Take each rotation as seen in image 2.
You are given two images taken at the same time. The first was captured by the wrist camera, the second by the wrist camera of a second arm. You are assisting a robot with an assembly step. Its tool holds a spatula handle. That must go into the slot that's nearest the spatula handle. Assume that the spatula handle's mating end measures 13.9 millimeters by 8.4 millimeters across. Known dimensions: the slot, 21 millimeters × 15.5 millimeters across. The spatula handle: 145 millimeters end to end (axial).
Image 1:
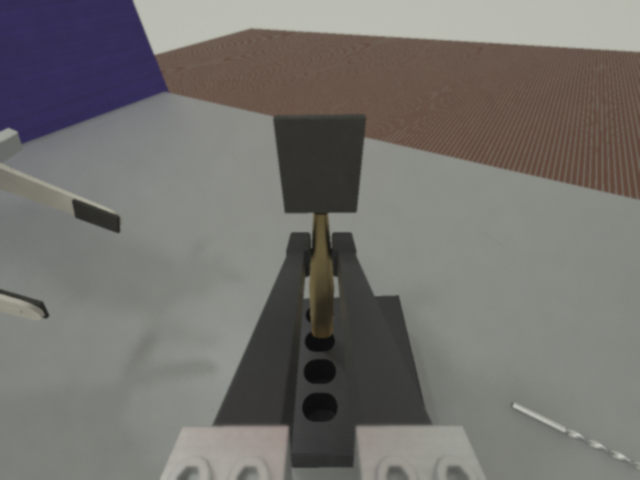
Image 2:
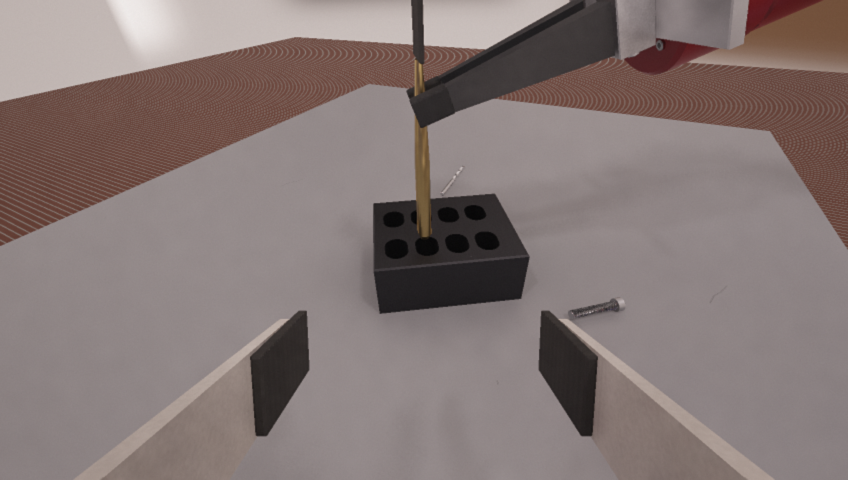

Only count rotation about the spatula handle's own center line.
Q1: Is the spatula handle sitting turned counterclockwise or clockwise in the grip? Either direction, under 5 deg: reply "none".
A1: none
